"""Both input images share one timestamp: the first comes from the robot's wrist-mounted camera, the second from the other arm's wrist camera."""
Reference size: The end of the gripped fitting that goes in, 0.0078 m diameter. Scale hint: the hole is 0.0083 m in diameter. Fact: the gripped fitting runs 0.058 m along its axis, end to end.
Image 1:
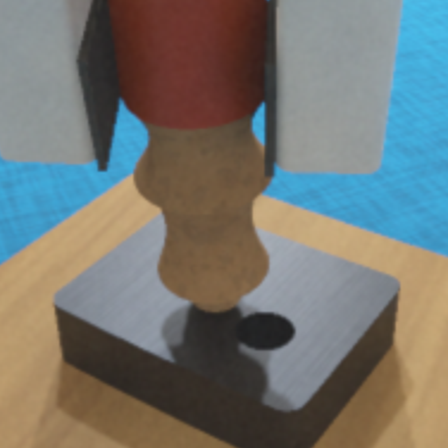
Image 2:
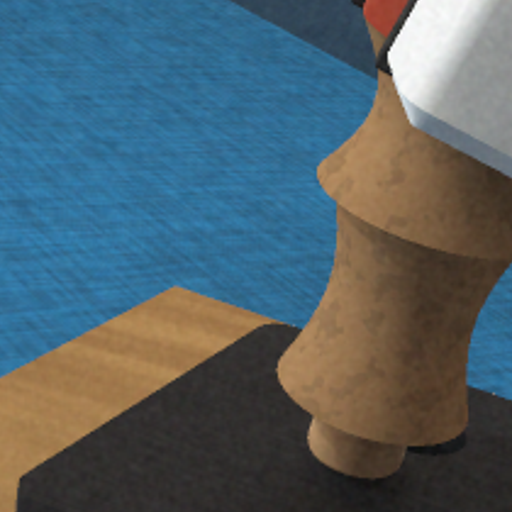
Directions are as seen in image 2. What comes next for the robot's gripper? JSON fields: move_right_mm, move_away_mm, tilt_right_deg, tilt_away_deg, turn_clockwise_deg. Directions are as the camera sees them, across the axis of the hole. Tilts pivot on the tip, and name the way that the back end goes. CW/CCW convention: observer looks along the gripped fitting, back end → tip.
{"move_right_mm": 5.0, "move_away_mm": 8.2, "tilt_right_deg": -7, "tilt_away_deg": 2, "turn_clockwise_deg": 0}

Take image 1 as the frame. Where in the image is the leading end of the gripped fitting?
[216, 293]

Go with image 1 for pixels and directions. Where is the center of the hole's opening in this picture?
[265, 330]

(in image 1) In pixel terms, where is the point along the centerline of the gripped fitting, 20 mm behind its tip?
[205, 182]

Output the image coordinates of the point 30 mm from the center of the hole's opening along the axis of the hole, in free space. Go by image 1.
[267, 140]

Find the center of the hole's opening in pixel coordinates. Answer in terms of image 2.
[419, 431]

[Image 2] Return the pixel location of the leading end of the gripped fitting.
[353, 451]

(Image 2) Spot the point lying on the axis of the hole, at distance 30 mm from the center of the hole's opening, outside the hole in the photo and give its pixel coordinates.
[486, 94]

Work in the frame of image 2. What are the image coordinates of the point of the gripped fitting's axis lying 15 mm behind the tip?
[407, 287]

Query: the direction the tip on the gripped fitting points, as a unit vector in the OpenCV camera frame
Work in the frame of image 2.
[-0.30, 0.89, 0.36]

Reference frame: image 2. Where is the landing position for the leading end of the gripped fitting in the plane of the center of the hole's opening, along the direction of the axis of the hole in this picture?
[351, 465]

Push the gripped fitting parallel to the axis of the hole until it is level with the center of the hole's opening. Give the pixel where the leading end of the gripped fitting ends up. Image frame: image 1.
[216, 299]

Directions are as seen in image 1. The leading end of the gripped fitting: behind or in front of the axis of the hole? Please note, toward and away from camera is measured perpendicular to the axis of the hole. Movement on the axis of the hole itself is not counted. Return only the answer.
Behind

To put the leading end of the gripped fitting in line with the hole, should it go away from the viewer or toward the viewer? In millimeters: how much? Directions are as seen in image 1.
6.9 mm toward
